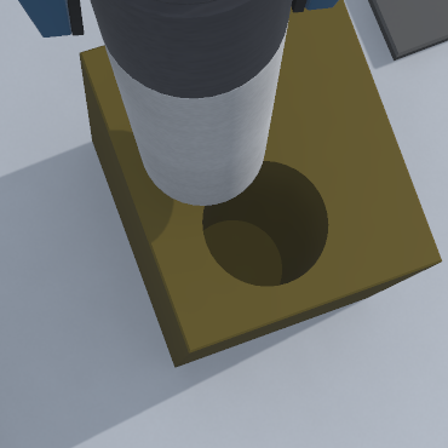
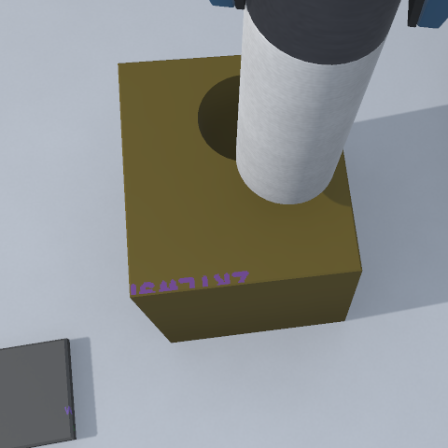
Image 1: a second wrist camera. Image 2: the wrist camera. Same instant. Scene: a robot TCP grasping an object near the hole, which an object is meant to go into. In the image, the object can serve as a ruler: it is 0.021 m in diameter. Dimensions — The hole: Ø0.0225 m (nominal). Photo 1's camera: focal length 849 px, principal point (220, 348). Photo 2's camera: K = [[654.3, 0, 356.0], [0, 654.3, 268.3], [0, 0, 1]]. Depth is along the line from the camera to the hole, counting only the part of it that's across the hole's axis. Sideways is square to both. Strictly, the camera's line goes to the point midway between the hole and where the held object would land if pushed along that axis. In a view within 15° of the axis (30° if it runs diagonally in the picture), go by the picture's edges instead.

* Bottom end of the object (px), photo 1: (202, 144)
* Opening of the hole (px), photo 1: (265, 223)
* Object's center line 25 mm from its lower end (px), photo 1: (199, 89)
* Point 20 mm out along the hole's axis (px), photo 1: (286, 194)
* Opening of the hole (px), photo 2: (247, 117)
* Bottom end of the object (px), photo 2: (286, 159)
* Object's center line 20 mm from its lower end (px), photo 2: (296, 111)
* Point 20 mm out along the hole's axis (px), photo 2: (241, 65)
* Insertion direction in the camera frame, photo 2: [-0.09, 0.30, 0.95]
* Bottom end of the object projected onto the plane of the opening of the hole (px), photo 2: (286, 173)
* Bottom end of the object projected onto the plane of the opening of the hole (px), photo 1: (199, 156)

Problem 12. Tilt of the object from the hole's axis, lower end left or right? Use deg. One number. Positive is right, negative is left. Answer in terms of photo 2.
-5.9

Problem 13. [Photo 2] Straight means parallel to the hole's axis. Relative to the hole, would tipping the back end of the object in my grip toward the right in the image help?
No

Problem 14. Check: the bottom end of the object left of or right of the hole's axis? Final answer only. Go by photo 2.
Right

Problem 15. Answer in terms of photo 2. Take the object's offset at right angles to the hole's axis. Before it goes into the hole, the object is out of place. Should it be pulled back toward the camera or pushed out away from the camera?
Pushed out

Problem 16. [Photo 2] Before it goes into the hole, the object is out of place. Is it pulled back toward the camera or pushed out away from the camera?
Pulled back

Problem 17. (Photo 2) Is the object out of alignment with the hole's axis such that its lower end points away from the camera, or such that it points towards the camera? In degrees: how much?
1.1 degrees away

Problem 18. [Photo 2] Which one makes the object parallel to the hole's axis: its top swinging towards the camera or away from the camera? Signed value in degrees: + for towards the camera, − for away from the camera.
-1.1

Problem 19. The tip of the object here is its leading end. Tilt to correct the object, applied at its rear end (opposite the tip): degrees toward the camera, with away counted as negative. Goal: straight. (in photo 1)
-3.1°

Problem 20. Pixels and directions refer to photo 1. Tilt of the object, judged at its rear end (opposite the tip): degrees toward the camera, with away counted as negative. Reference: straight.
3.1°

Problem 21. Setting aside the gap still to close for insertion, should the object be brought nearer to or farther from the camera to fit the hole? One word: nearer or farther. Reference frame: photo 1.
nearer

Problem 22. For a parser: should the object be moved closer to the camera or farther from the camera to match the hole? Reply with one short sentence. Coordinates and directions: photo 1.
It should be moved closer to the camera.
